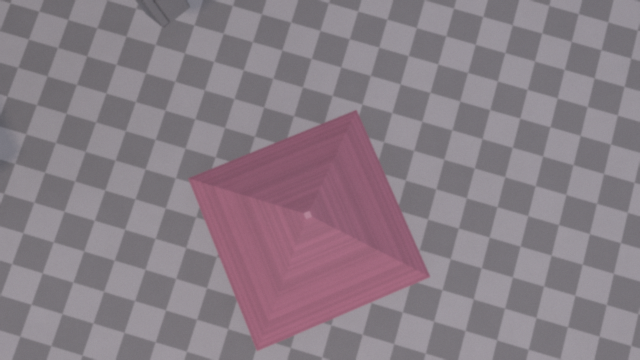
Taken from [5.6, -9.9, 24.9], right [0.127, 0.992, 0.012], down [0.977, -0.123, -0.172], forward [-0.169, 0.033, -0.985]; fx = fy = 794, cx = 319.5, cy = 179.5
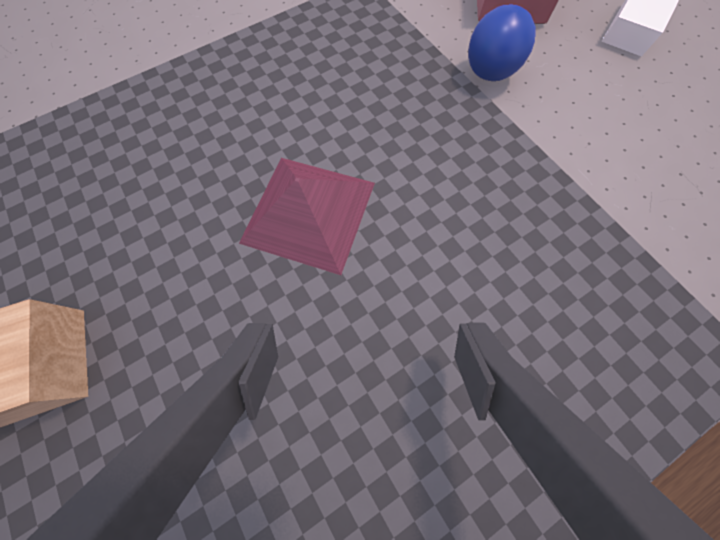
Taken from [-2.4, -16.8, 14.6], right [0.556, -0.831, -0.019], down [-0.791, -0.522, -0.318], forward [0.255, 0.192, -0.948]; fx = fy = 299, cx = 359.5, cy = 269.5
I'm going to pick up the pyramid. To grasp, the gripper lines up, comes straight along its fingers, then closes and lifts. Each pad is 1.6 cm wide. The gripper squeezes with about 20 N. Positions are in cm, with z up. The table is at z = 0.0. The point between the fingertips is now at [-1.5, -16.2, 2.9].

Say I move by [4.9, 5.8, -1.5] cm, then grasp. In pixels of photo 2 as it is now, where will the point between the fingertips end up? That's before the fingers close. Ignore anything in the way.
[323, 197]

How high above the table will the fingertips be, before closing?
1.4 cm

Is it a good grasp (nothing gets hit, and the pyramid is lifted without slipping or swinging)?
No.
